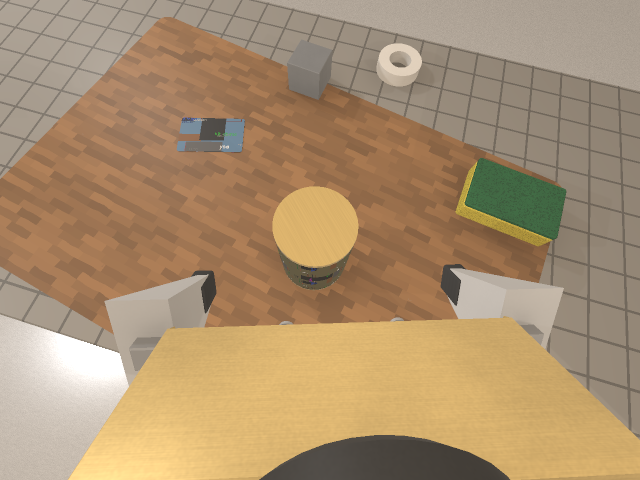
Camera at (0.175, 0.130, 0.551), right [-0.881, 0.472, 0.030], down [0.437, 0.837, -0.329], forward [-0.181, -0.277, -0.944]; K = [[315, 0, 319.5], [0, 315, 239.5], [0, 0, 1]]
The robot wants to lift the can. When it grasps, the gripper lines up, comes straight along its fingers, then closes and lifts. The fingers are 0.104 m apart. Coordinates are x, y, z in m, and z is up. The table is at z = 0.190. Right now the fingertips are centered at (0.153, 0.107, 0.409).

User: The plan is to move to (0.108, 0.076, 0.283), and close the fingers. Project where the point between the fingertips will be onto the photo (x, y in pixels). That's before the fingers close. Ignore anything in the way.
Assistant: (349, 255)

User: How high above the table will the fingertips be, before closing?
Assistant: 0.093 m

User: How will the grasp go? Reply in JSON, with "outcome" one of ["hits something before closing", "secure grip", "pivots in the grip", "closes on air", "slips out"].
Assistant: {"outcome": "hits something before closing"}
